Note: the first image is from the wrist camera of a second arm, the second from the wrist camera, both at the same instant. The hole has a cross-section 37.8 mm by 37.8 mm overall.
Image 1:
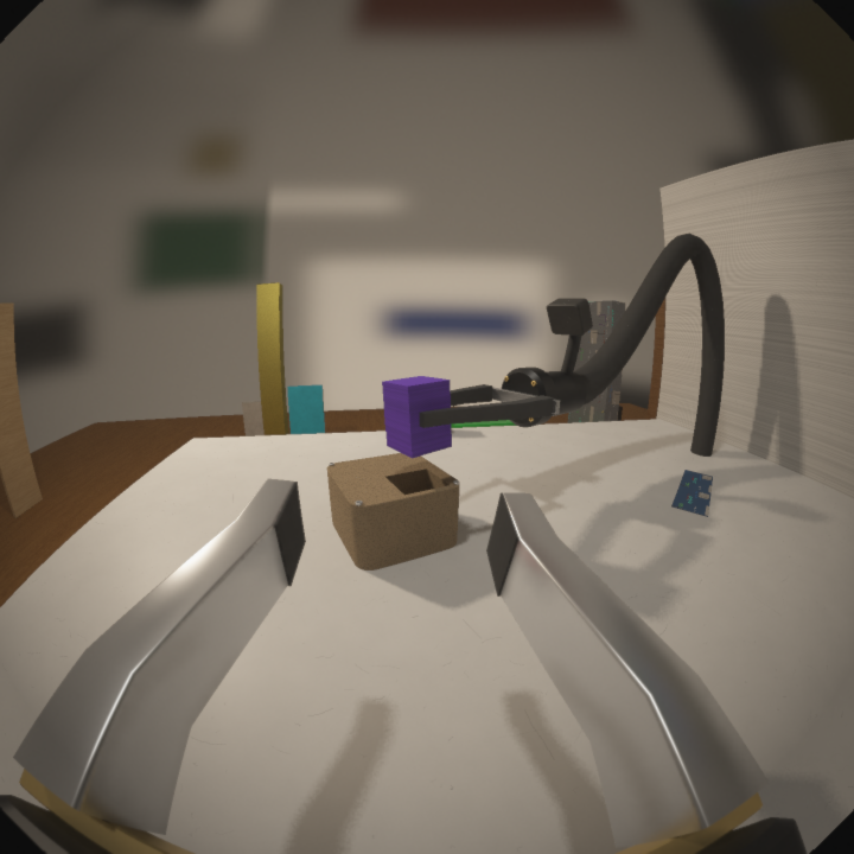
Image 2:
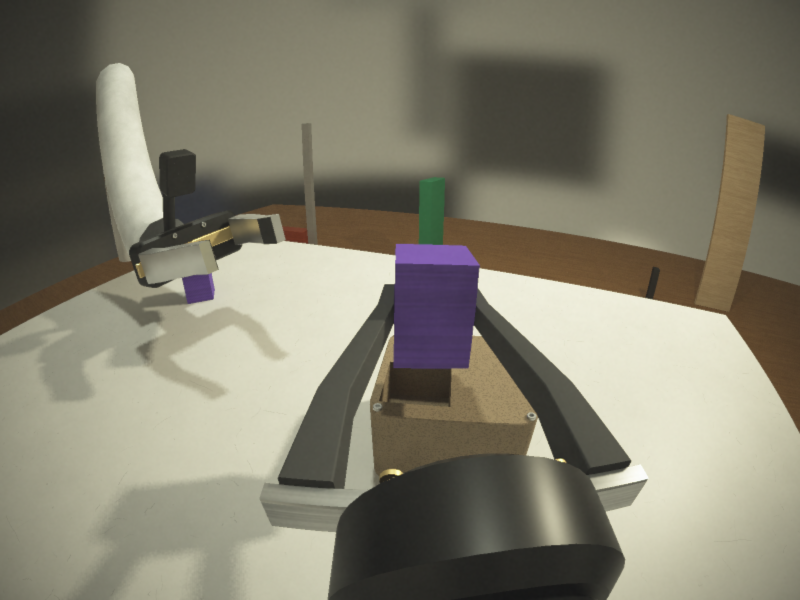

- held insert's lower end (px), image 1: (418, 446)
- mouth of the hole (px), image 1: (416, 480)
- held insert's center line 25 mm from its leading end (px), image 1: (417, 414)
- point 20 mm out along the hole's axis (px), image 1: (416, 456)
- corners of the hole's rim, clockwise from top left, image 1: (384, 476), (426, 468), (450, 485), (404, 495)
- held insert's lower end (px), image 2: (428, 349)
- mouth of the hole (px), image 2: (417, 382)
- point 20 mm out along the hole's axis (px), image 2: (418, 353)
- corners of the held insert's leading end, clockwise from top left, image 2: (394, 333), (458, 334), (468, 368), (393, 367)
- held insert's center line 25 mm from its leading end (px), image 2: (431, 305)
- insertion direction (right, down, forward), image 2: [0.00, 0.91, 0.42]
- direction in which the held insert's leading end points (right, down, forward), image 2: [-0.02, 0.93, 0.37]
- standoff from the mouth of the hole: 25.6 mm
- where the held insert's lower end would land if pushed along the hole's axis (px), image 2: (426, 388)
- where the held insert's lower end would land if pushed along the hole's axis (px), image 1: (418, 477)
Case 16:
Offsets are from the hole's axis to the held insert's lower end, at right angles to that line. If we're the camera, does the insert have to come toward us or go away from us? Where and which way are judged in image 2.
away from us
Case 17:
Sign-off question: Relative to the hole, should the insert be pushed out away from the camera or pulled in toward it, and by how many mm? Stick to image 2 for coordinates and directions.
Out away from the camera, 5.1 mm
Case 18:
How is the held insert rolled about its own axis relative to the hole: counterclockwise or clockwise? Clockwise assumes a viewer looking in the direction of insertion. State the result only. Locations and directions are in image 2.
counterclockwise
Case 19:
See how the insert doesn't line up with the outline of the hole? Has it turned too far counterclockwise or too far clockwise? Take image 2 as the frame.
counterclockwise
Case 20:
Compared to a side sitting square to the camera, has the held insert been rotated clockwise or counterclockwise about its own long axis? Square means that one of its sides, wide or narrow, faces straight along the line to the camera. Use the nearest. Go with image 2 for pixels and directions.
counterclockwise
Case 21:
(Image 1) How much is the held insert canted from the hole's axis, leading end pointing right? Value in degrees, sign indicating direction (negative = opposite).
3.2
